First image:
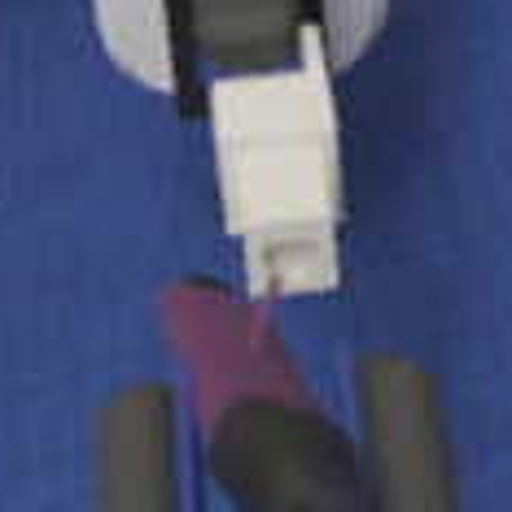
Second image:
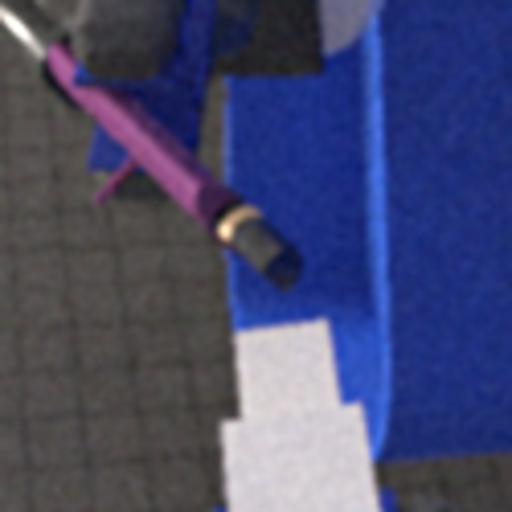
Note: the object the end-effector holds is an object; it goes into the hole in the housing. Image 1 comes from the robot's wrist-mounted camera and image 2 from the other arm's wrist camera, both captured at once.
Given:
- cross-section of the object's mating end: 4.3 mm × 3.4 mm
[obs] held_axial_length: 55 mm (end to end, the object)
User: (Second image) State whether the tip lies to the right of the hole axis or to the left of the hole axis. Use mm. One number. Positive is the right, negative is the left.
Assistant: +0.7
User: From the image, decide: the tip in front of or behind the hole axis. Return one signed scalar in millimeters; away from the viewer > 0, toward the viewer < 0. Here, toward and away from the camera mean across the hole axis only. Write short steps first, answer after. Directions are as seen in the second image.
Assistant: The second image: tip at (282, 272), hole at (284, 359)
The first image: tip at (203, 290), hole at (290, 256)
Let g be the gap along the axis, d the offset away from the second image's camera, and s the offset to the right in the second image
s ≈ 0.7 mm
In the second image it looks 6.3 mm out along the axis: 0.77 g - 0.64 d = 6.3
In the first image it looks -7.5 mm across the axis (right is positive): 1.0 d - 0.03 s = -7.5
Solving: g = 2.0 mm, d = -7.5 mm
Final answer: -7.5
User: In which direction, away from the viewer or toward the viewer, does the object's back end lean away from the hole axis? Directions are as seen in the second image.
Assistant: Away
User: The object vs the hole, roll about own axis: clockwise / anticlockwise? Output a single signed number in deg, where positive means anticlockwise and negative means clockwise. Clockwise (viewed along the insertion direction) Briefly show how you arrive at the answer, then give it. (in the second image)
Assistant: Across its tip, its midline runs from (268, 289) to (296, 255)
Matched to the hole, that would run from (264, 282) to (299, 262)
So it's rolled about 28° clockwise
Final answer: -28
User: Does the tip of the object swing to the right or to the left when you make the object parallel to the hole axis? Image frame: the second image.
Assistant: Left
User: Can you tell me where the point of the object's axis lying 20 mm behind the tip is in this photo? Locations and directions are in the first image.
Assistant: (238, 365)
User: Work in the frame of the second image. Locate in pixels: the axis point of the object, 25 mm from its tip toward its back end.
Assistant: (138, 131)
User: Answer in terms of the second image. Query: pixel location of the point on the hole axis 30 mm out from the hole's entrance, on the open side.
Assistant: (253, 104)
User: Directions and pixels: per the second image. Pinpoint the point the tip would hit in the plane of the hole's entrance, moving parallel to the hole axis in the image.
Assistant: (284, 292)
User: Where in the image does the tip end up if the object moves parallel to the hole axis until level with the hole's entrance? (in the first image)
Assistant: (202, 272)
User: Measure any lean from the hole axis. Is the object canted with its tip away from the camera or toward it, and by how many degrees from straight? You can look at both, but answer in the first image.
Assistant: Tip away from the camera, 28°
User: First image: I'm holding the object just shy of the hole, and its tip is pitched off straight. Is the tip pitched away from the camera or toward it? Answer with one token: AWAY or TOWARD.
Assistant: AWAY
